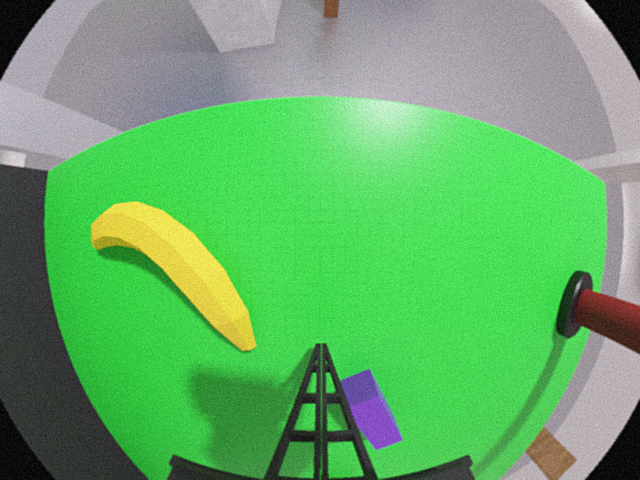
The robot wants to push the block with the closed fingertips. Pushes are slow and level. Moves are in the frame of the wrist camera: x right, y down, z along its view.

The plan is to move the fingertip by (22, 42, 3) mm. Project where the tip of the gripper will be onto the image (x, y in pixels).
(350, 390)

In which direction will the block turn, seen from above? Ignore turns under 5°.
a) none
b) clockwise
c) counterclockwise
a
